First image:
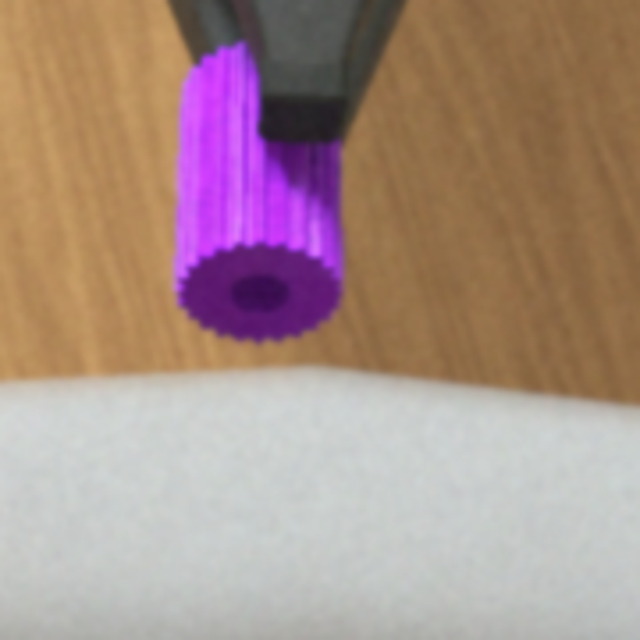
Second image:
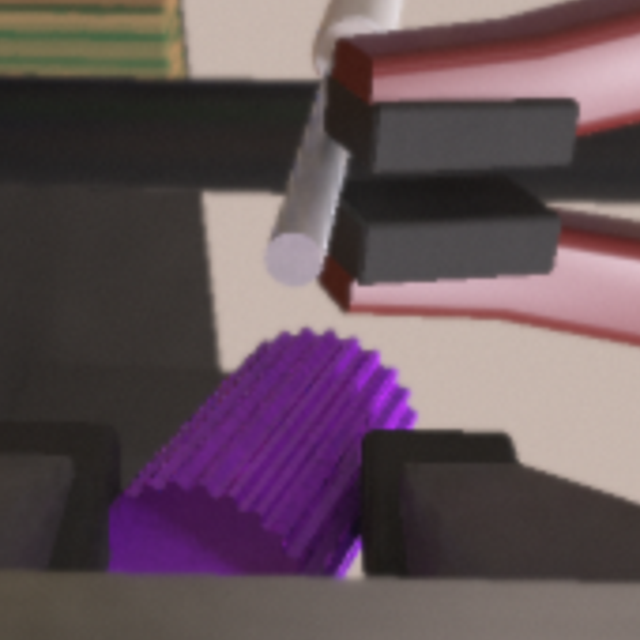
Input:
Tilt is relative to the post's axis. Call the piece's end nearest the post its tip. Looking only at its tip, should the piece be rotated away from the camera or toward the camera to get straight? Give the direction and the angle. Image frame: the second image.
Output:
Away from the camera, 3°
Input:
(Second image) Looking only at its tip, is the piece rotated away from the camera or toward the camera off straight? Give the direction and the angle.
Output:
Toward the camera, 3°
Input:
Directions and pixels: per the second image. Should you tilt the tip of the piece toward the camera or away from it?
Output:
away
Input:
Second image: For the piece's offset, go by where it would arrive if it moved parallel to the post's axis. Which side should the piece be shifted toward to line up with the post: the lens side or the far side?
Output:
the lens side
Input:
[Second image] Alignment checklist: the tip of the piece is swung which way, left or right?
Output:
right
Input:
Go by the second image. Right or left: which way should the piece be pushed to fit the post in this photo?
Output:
It should be pushed to the left.
